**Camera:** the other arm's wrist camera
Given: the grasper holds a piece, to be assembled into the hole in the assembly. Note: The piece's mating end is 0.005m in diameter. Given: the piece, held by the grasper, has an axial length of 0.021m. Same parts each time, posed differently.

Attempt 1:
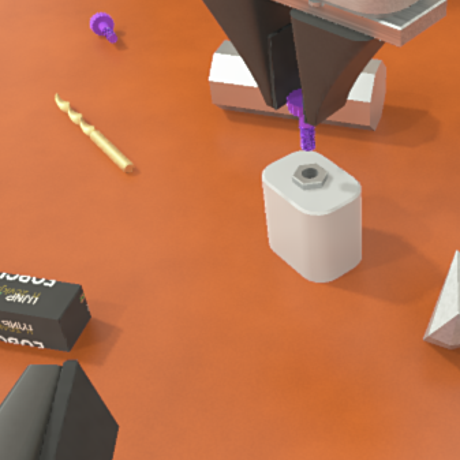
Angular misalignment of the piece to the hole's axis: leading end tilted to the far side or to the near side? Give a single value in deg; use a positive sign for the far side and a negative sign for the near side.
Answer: 0
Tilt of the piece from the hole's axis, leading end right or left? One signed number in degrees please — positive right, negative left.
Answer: 0
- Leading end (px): (308, 147)
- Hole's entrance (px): (309, 173)
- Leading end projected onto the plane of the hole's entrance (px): (309, 173)
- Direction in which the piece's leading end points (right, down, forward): [0.00, 0.78, 0.62]

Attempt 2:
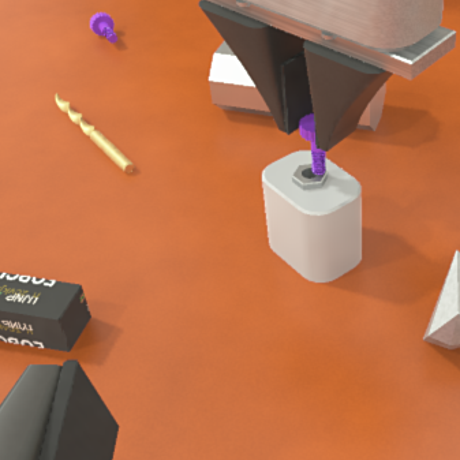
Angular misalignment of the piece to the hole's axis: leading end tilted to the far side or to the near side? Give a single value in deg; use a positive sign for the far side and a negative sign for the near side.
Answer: -1
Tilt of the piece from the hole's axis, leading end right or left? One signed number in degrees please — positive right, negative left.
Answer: 0
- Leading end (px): (319, 170)
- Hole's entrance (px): (309, 173)
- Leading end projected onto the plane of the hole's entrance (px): (319, 172)
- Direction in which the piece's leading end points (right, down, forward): [-0.01, 0.79, 0.61]

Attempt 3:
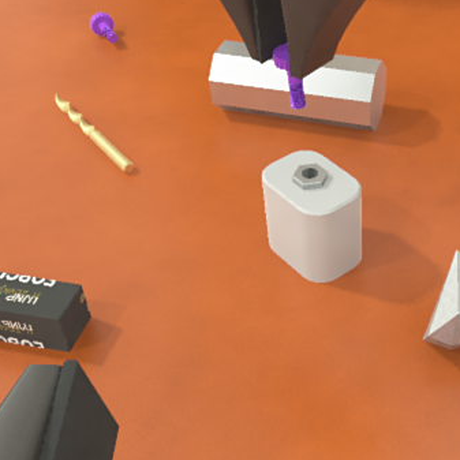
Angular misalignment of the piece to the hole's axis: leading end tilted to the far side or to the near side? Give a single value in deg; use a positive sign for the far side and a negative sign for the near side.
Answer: -2
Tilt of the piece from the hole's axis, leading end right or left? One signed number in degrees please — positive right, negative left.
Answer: 3
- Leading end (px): (298, 105)
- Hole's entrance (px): (309, 173)
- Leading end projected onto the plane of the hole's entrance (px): (303, 172)
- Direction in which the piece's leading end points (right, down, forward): [0.06, 0.80, 0.60]

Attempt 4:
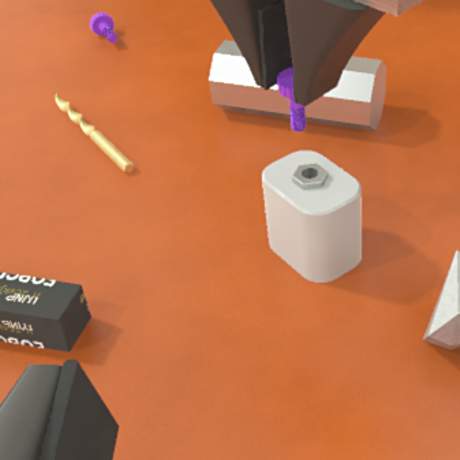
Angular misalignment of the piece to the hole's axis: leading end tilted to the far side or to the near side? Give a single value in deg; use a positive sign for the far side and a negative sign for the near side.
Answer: 6
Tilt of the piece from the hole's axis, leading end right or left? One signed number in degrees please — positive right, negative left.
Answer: -1
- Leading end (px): (298, 127)
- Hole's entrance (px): (309, 173)
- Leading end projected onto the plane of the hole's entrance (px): (302, 178)
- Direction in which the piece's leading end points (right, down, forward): [-0.02, 0.72, 0.70]

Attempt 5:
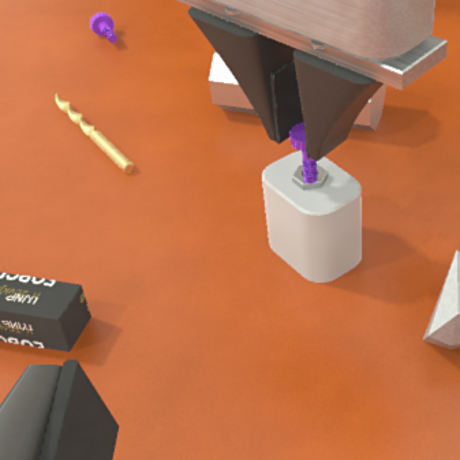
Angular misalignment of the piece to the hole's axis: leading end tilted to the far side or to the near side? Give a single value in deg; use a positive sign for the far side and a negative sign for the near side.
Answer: 0
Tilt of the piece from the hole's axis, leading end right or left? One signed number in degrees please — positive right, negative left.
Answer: 0
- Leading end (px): (310, 179)
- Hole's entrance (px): (309, 173)
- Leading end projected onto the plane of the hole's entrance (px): (310, 179)
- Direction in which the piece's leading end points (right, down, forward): [0.00, 0.78, 0.62]

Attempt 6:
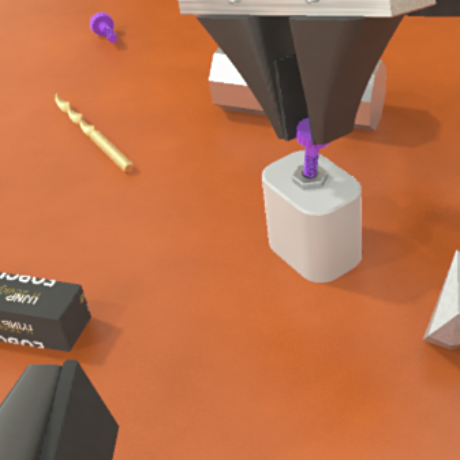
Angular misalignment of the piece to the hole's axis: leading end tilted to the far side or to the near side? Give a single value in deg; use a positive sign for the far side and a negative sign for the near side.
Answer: 7
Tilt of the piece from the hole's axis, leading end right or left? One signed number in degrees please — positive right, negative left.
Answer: -7
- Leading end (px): (309, 172)
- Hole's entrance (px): (309, 173)
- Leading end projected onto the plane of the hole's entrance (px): (309, 173)
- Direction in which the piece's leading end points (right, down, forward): [-0.14, 0.70, 0.70]

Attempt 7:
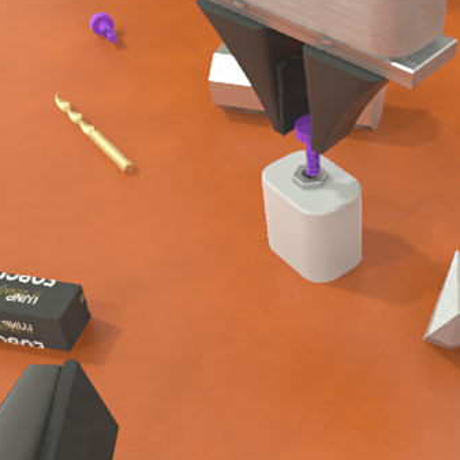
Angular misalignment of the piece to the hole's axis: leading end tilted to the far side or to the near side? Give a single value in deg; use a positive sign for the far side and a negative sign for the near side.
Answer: 2
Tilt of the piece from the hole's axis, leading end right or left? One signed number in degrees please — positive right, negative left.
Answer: -2
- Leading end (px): (313, 171)
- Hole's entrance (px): (309, 173)
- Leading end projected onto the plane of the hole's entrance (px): (313, 175)
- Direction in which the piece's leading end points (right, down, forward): [-0.03, 0.77, 0.64]

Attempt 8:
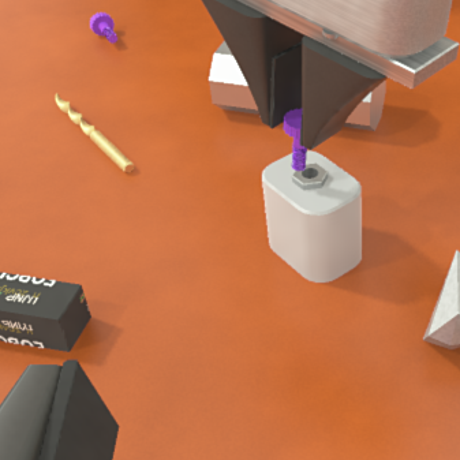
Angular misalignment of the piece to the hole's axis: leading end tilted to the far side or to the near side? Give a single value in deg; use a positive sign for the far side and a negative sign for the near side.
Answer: 2
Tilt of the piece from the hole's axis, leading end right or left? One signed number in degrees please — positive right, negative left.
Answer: -6
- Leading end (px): (298, 167)
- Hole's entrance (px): (309, 173)
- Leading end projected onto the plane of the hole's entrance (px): (299, 180)
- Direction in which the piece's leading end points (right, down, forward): [-0.12, 0.76, 0.63]
